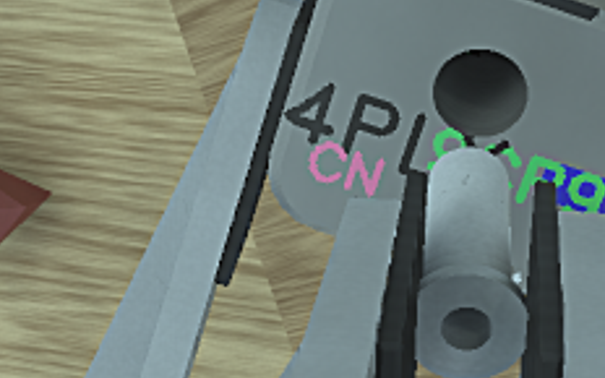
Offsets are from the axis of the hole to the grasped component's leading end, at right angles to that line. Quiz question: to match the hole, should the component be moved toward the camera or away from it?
Toward it
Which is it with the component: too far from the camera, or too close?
Too far from the camera, 4.5 mm.
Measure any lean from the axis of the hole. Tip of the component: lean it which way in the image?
Right
